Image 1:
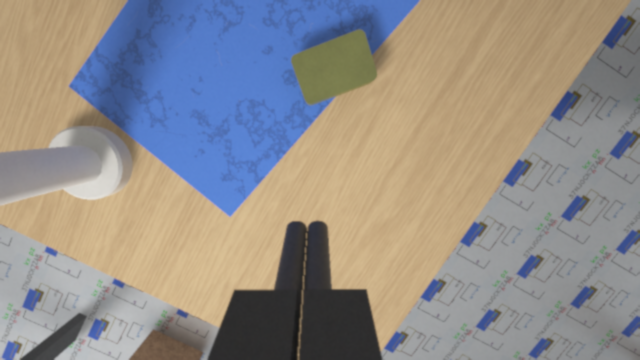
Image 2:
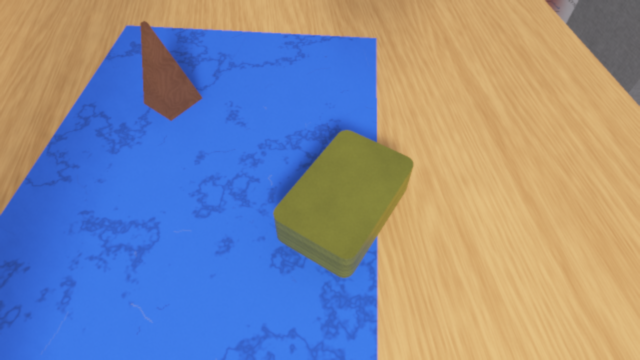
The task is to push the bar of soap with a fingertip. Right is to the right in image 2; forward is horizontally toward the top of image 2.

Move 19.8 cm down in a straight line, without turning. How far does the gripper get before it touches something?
All the way
